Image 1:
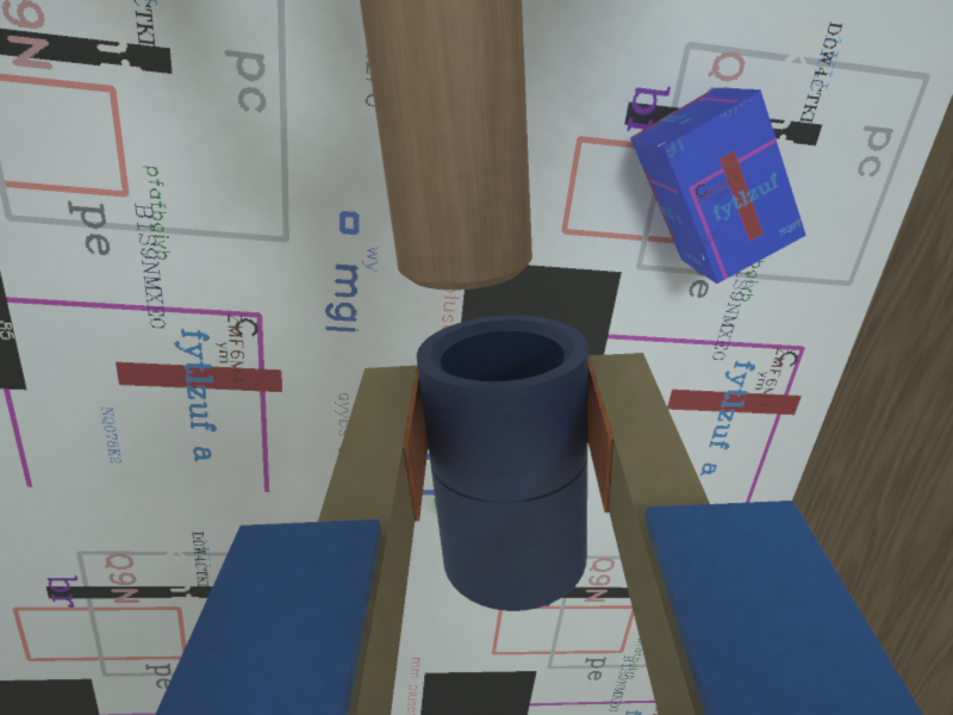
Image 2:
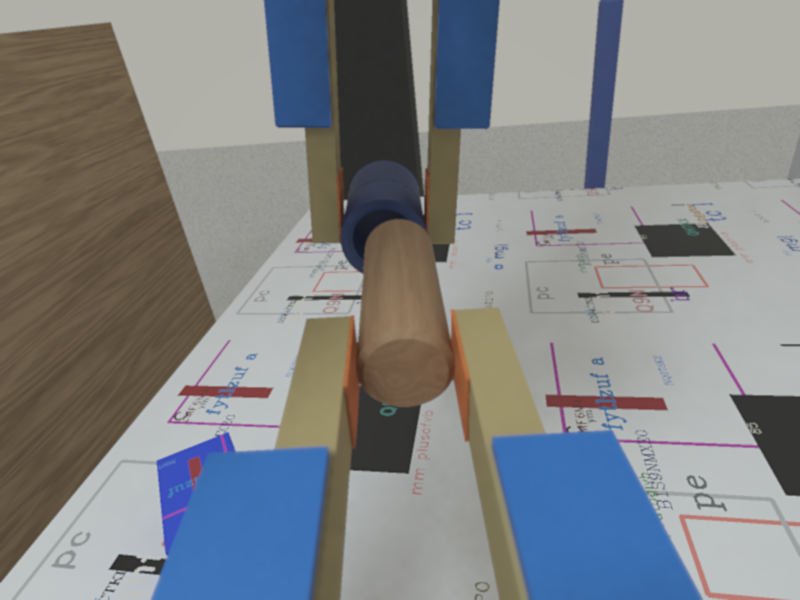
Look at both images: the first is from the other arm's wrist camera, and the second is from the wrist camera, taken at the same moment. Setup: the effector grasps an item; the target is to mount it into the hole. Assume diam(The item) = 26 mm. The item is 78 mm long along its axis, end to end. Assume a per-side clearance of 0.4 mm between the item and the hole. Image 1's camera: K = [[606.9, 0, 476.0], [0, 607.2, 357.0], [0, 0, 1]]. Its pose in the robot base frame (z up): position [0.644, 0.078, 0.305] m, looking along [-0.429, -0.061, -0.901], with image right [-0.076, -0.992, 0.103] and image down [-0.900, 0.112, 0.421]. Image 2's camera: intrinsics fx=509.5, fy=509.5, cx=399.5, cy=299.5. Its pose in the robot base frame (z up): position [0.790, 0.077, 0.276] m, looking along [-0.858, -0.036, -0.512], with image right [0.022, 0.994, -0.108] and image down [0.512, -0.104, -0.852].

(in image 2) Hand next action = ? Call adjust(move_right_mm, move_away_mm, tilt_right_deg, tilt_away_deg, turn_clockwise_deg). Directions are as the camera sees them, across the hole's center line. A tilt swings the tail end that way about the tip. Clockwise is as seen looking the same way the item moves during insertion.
adjust(-6.0, 5.2, 0, 0, 0)
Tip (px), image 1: (465, 270)
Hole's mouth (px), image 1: (501, 347)
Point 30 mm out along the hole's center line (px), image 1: (492, 208)
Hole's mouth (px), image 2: (383, 241)
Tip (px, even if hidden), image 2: (398, 248)
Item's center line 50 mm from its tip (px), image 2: (402, 317)
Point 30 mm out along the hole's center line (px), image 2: (383, 273)
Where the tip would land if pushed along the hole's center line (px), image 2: (397, 229)
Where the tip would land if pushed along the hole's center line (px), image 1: (473, 360)

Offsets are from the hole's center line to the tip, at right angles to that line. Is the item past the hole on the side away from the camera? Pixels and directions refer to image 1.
No
